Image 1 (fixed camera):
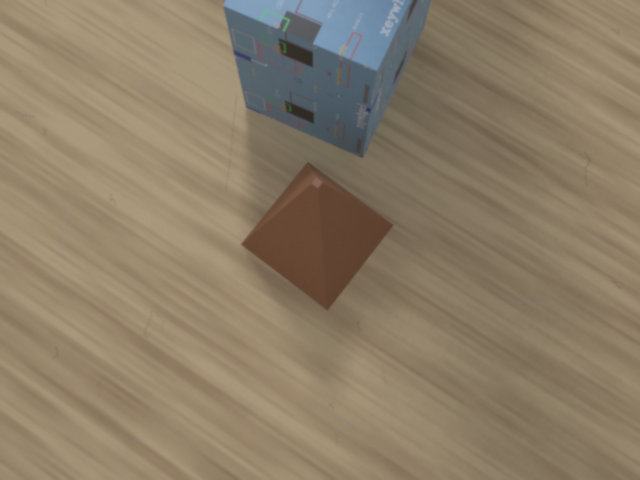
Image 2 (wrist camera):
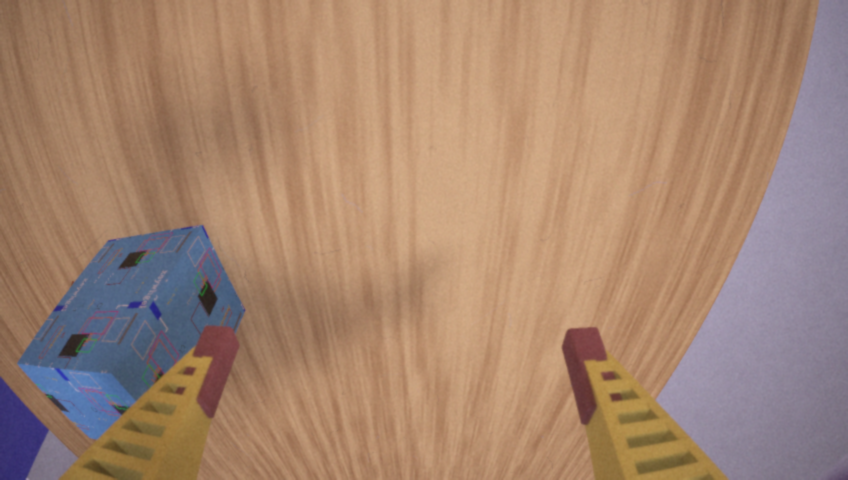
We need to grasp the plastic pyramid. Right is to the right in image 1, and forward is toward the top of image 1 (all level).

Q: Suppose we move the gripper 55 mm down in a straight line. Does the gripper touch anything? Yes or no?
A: No
